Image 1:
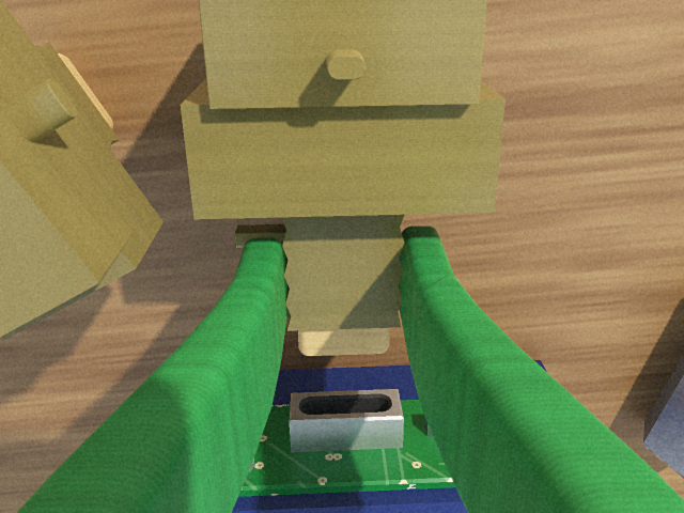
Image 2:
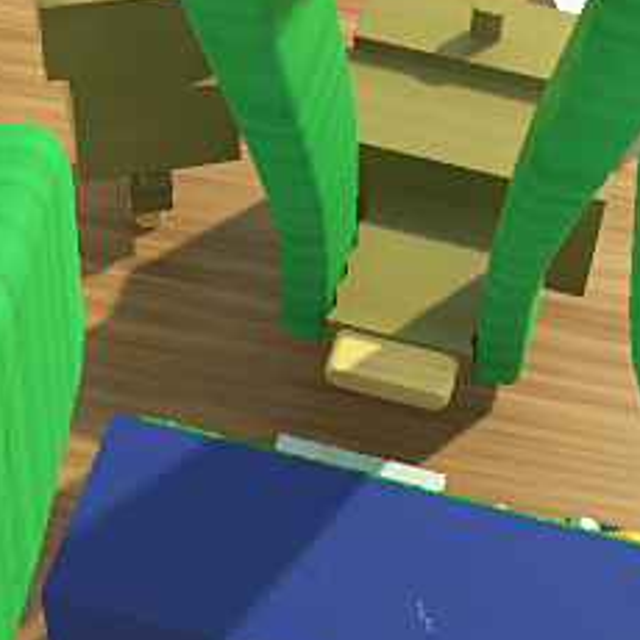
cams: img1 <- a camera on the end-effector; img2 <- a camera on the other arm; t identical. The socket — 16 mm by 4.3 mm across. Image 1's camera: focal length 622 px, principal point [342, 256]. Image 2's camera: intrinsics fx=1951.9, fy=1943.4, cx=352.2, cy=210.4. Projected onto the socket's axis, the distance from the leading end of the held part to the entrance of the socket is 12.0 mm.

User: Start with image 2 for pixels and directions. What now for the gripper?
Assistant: It's lined up and straight, so push it straight in.

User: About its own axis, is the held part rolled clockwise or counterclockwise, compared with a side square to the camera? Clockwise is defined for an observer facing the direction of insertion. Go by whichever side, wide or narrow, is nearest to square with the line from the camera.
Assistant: clockwise

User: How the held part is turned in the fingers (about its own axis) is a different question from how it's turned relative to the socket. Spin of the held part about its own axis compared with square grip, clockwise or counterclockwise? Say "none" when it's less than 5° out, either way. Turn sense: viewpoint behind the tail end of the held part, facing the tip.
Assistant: none

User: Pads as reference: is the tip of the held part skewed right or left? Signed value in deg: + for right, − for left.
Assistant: 0.0
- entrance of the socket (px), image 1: [345, 404]
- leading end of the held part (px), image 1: [344, 348]
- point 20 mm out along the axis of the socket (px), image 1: [343, 309]
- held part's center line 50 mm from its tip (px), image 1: [340, 49]
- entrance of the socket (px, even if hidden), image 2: [361, 470]
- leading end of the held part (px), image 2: [385, 389]
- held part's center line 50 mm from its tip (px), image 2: [475, 101]
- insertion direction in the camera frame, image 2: [-0.25, 0.75, -0.61]
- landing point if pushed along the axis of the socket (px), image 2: [360, 470]
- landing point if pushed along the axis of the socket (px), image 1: [345, 404]
